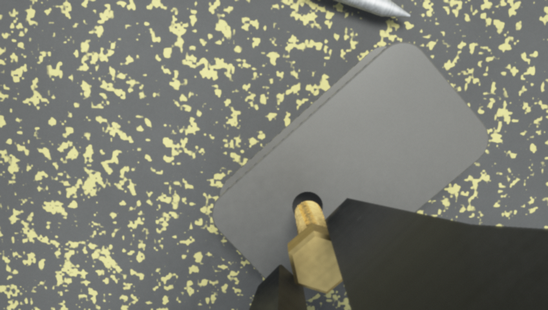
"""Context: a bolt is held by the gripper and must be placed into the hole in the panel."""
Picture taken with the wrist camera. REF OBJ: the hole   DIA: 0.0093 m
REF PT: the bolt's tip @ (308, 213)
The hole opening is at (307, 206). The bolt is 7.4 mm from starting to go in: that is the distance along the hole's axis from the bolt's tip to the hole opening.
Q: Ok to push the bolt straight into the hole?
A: Yes. It's lined up and straight, so guide it straight in.
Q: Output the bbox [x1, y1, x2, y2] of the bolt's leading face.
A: [295, 200, 321, 226]
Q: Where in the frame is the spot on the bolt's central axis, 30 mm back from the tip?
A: (318, 252)
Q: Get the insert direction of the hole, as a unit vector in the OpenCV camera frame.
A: [0.01, -0.16, 0.99]
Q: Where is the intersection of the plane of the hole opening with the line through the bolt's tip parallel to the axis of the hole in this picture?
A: (306, 206)
